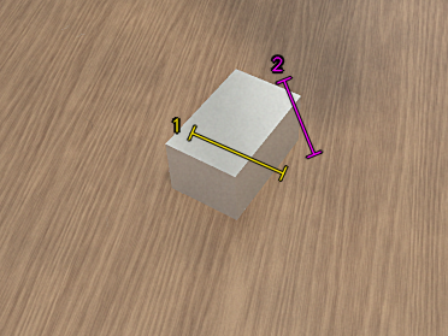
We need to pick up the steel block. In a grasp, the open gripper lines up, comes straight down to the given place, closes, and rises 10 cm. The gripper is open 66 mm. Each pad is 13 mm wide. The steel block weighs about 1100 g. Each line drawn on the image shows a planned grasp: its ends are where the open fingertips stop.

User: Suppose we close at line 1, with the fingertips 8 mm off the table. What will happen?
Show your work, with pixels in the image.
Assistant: Open fingertips: (192, 133) and (283, 173)
Way in: clear.
The fingers overlap it by 32 mm from their tips.
Width at the pads: 46 mm
Once gripped, the pads press on it head-on.
Weight: about 1100 g
Center of mass: (236, 141), 2 mm horizontally from the middle of where it's gripped
The pads can hold that.
Answer: It's held firmly, and lifts cleanly.
